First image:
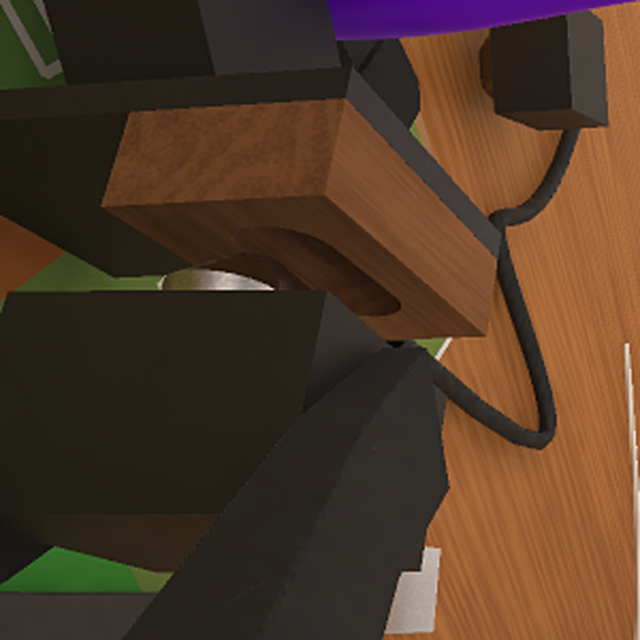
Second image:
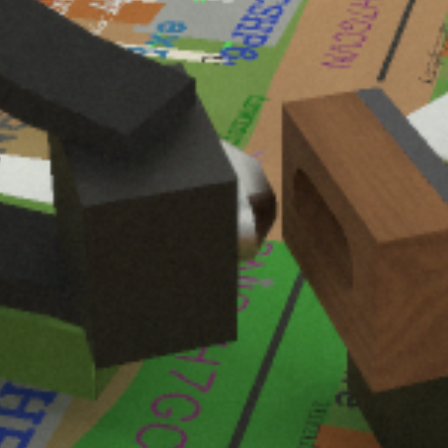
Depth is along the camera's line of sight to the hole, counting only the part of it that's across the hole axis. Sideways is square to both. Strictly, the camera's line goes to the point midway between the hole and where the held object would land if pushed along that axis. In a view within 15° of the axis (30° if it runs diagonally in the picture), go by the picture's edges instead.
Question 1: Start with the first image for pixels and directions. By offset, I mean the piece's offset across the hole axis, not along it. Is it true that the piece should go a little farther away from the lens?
Yes
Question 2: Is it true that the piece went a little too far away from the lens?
No
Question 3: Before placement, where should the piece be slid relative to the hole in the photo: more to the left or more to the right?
It should be slid more to the right.
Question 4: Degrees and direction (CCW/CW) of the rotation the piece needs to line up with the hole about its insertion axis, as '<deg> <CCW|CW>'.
6 CCW
